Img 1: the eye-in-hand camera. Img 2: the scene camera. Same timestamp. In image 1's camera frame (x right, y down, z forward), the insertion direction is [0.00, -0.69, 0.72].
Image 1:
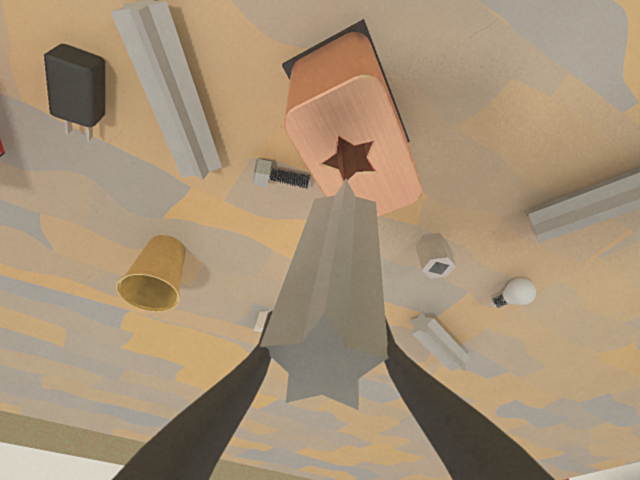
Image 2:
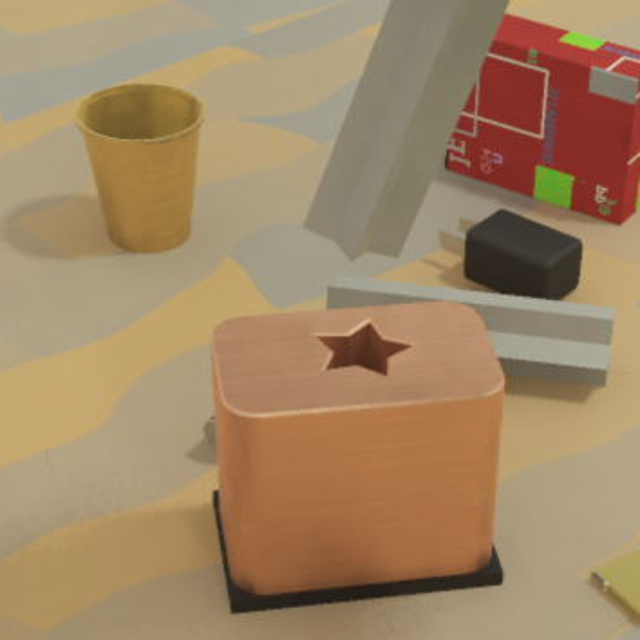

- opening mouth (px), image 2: (362, 347)
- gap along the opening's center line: 33.7 mm
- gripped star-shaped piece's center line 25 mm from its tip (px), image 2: (382, 158)
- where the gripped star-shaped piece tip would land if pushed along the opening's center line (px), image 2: (350, 336)
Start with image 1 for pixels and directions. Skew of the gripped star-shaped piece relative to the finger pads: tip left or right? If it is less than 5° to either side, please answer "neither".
right
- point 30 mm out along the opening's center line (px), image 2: (363, 257)
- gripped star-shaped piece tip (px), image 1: (344, 209)
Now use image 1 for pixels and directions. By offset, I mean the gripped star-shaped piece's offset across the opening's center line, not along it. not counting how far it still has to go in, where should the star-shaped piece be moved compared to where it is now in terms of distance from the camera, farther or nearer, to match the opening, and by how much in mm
nearer, 4.5 mm
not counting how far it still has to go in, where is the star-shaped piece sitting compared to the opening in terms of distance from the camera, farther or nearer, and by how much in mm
farther, 4.5 mm
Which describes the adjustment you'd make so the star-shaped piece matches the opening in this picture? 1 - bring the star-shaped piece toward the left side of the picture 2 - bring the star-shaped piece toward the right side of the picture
2
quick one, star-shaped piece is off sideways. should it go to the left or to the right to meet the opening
to the right
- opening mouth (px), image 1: (350, 160)
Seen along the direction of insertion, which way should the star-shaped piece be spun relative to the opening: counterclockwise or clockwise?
It should be spun counterclockwise.
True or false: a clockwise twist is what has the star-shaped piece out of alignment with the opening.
True
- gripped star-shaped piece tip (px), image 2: (350, 234)
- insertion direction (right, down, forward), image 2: [-0.04, 0.76, 0.64]
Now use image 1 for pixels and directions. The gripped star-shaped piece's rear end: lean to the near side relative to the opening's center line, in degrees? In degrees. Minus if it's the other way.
+19
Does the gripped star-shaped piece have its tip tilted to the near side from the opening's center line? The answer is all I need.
no
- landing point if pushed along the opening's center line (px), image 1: (341, 169)
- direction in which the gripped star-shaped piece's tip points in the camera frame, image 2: [-0.37, 0.72, 0.58]
